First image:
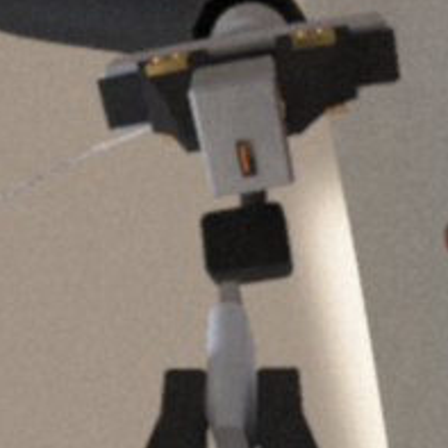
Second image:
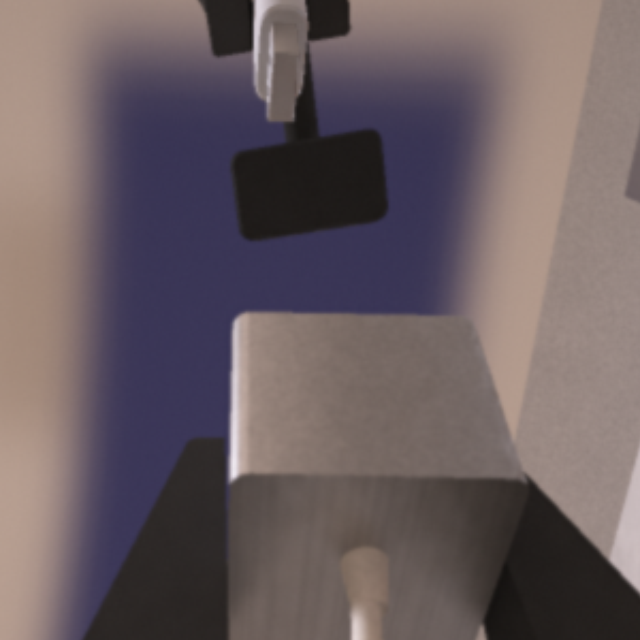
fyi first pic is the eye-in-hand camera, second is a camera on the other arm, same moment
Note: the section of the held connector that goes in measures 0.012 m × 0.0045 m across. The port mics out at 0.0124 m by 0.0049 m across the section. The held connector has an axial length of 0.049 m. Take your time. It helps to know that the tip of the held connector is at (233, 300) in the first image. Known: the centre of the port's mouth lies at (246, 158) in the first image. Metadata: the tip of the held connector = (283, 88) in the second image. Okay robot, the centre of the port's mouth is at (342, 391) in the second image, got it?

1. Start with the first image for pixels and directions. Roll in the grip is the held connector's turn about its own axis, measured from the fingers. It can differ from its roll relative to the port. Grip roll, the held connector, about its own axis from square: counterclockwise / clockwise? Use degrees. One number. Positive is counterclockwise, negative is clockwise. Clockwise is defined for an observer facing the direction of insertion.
11
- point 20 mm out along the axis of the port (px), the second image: (331, 303)
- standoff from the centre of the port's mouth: 0.0677 m
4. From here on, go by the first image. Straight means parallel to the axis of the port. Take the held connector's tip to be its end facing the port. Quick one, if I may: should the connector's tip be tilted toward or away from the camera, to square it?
Away
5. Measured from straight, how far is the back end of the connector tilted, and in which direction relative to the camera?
5°, away from the camera
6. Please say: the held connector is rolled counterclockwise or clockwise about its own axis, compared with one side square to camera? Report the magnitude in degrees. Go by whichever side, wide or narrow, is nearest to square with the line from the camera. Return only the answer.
counterclockwise, 13°
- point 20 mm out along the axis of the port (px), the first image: (247, 180)
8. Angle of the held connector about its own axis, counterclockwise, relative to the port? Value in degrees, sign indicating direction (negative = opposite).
1
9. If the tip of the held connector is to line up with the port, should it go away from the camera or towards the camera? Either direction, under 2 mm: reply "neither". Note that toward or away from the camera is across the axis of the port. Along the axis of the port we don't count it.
towards
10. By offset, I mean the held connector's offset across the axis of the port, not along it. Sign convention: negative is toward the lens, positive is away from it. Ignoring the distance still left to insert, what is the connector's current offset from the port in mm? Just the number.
13.3
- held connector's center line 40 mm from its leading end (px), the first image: (232, 414)
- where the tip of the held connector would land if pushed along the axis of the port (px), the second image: (299, 304)
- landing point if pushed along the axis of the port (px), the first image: (234, 196)
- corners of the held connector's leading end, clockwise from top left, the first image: (218, 282), (236, 279), (247, 318), (229, 321)
